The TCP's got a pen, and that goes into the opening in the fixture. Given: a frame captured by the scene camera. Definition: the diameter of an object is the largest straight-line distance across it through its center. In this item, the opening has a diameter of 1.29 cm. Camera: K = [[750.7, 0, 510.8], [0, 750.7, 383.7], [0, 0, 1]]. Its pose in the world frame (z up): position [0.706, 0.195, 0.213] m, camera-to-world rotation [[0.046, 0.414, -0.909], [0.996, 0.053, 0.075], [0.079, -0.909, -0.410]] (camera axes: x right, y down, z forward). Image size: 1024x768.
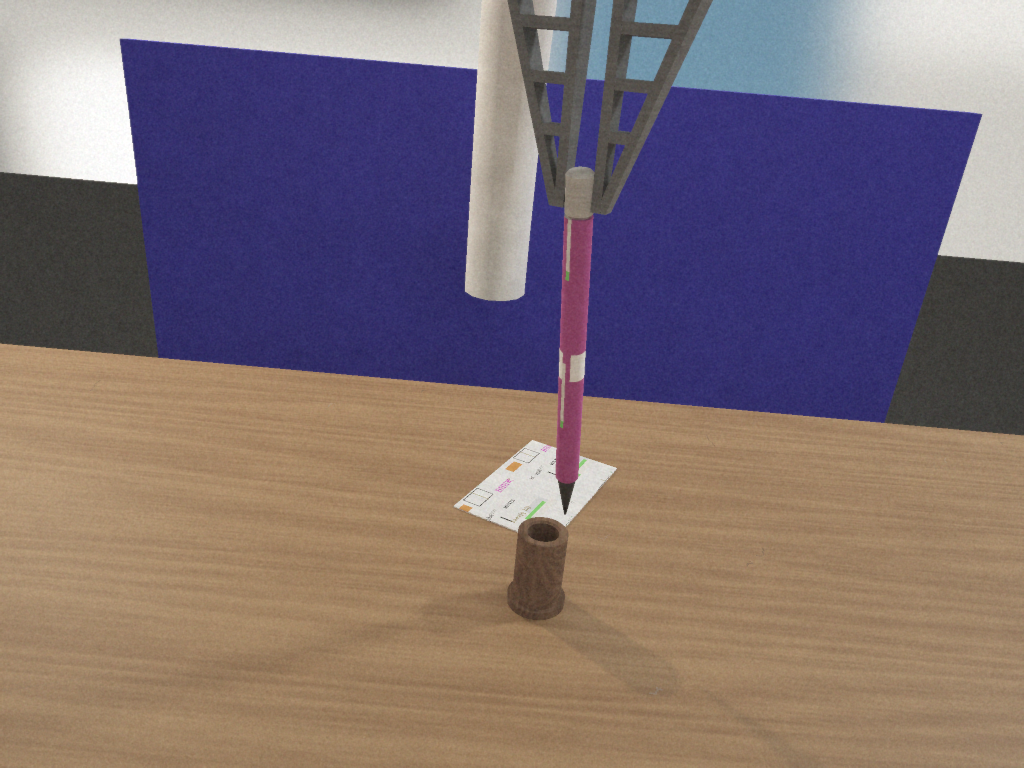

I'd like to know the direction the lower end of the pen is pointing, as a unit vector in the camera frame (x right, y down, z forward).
[0.01, 0.82, 0.57]
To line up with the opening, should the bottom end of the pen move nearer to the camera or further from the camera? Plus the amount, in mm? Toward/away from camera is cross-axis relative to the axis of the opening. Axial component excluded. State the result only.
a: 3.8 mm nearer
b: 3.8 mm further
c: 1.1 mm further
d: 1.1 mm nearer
a
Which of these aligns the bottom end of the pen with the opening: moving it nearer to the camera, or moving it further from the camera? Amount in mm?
3.8 mm nearer
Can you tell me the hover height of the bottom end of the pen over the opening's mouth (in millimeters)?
6.8
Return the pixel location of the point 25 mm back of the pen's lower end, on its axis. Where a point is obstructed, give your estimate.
(567, 467)
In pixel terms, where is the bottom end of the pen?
(565, 514)
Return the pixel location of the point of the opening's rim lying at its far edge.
(544, 521)
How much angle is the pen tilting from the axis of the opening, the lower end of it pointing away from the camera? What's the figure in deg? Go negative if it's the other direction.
11
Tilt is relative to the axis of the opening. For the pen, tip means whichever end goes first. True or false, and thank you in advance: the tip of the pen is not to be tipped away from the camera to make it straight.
True
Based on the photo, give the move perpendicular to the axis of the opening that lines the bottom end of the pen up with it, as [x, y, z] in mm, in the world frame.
[2.5, -8.4, 0.0]
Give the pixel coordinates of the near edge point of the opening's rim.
(542, 540)
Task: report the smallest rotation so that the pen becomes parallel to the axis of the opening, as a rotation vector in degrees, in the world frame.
[-5, -10, 0]
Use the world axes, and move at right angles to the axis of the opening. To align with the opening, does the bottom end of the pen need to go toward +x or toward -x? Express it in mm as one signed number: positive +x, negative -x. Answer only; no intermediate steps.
2.5
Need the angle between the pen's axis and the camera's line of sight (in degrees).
46
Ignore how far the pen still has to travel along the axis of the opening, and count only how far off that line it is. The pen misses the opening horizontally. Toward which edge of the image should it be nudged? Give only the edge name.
left
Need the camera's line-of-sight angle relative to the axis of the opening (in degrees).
55
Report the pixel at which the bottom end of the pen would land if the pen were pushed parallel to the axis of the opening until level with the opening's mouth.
(563, 528)
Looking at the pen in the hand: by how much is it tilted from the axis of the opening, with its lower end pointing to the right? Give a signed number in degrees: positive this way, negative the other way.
4
